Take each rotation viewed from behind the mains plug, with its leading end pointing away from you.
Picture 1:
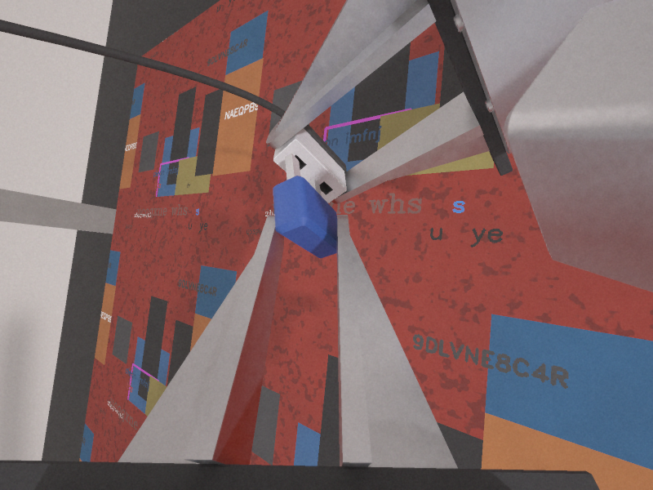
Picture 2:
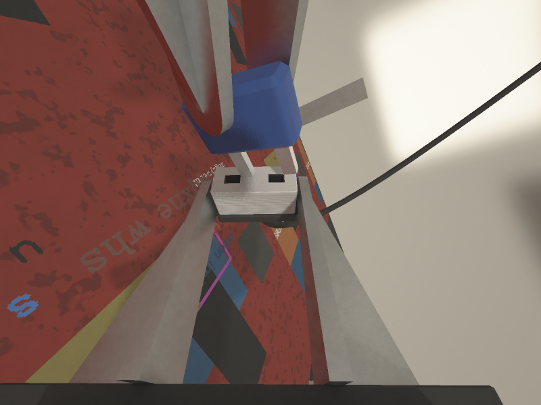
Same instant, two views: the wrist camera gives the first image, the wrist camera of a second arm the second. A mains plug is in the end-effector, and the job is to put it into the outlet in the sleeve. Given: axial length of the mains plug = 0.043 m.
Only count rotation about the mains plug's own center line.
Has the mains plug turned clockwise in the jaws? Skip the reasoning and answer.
no
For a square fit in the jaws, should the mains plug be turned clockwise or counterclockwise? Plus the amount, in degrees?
25° clockwise
